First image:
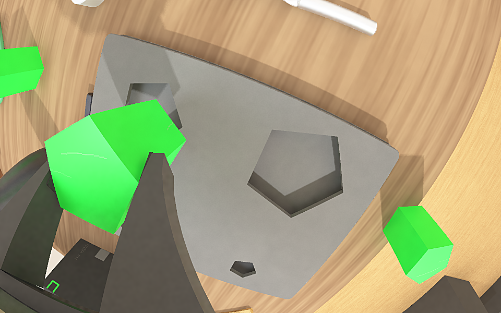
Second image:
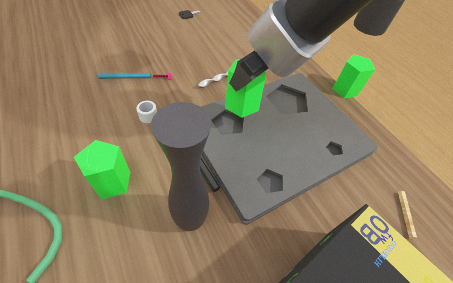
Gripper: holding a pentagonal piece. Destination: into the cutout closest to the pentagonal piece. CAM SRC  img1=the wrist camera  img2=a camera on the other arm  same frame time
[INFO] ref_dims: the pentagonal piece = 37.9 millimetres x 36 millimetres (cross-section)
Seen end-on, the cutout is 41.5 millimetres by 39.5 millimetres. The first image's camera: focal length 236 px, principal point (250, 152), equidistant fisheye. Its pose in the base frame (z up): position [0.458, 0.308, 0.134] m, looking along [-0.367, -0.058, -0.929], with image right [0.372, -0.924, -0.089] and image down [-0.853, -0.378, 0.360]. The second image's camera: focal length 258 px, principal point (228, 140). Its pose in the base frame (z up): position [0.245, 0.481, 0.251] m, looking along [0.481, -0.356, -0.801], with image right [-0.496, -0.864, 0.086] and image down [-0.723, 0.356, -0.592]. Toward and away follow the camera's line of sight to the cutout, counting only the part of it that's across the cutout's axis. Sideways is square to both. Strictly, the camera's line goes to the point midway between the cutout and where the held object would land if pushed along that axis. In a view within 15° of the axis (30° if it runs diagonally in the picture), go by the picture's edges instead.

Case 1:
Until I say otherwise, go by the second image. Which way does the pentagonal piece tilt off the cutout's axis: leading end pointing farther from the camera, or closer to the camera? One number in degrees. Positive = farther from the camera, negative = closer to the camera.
-6
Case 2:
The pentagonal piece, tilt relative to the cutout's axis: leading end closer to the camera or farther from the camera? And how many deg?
Closer, 6 deg
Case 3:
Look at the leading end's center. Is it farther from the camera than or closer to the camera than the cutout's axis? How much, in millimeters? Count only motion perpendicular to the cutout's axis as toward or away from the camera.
Farther, 5.9 mm
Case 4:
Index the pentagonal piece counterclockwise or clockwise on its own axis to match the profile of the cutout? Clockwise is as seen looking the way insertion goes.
Clockwise
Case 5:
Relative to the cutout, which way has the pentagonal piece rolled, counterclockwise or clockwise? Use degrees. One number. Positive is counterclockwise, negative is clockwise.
+22
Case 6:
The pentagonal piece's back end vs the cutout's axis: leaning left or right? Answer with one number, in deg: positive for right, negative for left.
-1
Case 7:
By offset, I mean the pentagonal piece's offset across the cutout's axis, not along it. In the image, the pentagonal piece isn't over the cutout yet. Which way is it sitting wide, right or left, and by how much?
Right, 12.2 mm
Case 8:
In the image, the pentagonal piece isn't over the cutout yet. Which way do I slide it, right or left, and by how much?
Left, 12.2 mm
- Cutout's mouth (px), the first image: (149, 113)
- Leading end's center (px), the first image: (147, 139)
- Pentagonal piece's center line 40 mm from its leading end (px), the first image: (98, 169)
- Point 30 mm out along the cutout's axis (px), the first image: (120, 127)
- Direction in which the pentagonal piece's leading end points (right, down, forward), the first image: [0.02, -0.29, 0.96]
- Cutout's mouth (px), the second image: (228, 122)
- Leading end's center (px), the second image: (241, 105)
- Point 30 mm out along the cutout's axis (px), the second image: (231, 104)
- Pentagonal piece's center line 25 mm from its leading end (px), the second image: (244, 87)
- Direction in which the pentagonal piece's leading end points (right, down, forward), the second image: [-0.07, 0.67, 0.74]
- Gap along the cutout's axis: 25.0 mm
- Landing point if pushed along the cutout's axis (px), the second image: (239, 120)
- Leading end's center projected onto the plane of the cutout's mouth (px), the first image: (168, 126)
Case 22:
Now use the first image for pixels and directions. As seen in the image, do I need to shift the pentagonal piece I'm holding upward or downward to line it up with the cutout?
upward
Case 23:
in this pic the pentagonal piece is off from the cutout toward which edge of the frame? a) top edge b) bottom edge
b
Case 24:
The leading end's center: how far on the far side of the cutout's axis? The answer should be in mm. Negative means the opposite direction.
-7.3
